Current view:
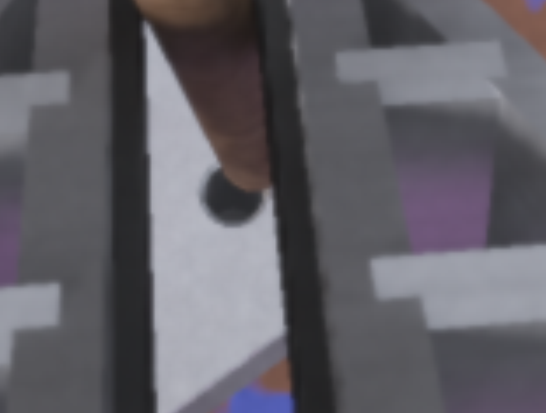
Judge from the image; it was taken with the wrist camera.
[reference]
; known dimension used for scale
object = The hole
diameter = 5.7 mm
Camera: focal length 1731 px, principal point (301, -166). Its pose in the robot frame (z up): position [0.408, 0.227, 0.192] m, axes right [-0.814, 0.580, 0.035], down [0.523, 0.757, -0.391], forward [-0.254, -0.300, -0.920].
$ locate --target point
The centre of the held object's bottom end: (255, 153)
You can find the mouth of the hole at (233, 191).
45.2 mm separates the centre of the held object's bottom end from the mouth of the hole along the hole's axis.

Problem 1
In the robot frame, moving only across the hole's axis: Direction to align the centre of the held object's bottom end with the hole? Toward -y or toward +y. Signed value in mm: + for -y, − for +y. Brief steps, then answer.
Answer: Move to the right ≈ -1.7 mm, along [-0.81, 0.58, 0.00]
Move toward the bottom of the picture ≈ -6.4 mm, along [0.58, 0.81, 0.00]
y: -1.7 × 0.58 + -6.4 × 0.81 = -6.2 mm
Answer: +6.2
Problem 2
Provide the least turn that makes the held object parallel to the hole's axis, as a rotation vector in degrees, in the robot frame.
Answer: [0, -5, 0]
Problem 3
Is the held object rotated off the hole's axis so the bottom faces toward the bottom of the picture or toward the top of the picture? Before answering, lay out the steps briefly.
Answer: Bottom at (255, 153)
30 mm back along its center line: (219, 57)
If it were straight, that would be at (262, 33)
The difference has a component of 24.5 px toward the bottom of the picture
At about 17.65 px/mm, that's 24.5 / 17.65 = 1.4 mm
Its back end leans asin(1.4 / 30) = 3° that way, so its bottom points toward the top of the picture
Answer: Up
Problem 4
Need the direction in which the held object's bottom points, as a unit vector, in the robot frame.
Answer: [-0.09, 0.01, -1.00]
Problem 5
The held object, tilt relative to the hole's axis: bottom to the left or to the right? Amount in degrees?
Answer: Right, 4°
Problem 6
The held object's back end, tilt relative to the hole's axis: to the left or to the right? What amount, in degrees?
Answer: Left, 4°
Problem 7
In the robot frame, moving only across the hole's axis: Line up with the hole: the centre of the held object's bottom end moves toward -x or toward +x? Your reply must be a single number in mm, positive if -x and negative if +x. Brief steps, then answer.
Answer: Move to the right ≈ -1.7 mm, along [-0.81, 0.58, 0.00]
Move toward the bottom of the picture ≈ -6.4 mm, along [0.58, 0.81, 0.00]
x: -1.7 × -0.81 + -6.4 × 0.58 = -2.3 mm
Answer: +2.3
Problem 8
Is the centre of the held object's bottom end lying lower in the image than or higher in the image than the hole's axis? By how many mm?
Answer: Lower, 6.4 mm
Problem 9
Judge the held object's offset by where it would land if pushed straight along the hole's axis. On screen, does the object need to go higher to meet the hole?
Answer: Yes
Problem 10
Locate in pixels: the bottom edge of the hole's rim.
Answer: (233, 221)
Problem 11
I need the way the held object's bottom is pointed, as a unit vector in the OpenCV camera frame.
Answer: [0.04, 0.35, 0.94]
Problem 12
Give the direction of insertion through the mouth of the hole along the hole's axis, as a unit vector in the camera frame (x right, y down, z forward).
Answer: [-0.04, 0.39, 0.92]
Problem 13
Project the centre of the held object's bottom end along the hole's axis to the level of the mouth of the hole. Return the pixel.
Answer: (250, 259)
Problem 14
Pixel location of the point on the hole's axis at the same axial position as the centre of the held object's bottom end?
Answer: (233, 66)
